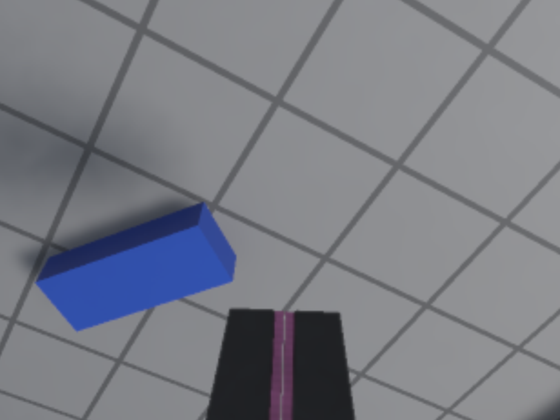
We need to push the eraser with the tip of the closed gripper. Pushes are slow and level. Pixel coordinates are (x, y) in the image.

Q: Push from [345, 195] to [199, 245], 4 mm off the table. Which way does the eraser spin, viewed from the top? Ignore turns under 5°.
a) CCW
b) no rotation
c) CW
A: b
